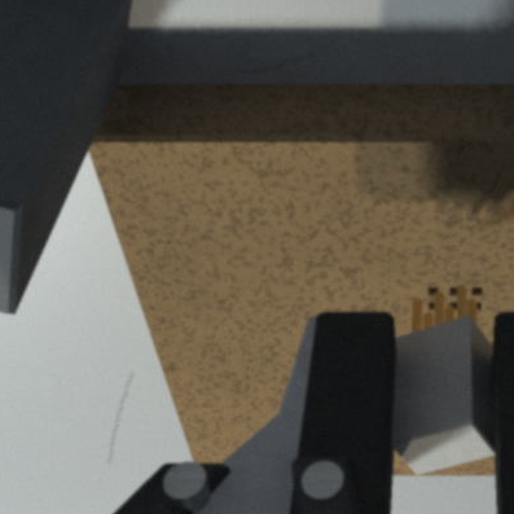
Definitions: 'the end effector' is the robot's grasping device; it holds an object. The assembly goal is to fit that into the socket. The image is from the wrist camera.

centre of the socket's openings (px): [455, 298]
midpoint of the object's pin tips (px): [444, 301]
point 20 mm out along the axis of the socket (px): [455, 404]
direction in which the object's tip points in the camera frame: [0.00, -0.67, 0.75]
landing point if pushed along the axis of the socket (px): [445, 250]

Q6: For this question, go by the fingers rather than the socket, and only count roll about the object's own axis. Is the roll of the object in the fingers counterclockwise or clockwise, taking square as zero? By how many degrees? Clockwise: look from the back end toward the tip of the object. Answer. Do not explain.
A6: counterclockwise, 25.2 degrees

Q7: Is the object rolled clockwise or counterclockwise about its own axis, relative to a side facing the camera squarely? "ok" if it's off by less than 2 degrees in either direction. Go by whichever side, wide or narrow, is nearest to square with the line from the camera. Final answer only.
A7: counterclockwise

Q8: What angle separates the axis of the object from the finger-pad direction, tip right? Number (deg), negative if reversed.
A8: 0.0

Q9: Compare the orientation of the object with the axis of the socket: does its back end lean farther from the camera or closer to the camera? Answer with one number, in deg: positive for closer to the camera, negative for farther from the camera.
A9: 0.0

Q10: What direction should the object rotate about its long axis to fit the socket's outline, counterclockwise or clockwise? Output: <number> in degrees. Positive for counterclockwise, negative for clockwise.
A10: -25.2

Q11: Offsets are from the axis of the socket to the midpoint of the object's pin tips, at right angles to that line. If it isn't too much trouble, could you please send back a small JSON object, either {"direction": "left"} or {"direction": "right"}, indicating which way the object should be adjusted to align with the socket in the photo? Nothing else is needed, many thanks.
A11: {"direction": "right"}

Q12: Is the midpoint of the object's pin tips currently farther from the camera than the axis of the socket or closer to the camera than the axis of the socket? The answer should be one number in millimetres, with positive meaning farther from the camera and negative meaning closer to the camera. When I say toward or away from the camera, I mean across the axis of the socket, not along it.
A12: -11.2

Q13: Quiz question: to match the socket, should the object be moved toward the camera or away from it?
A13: Away from it
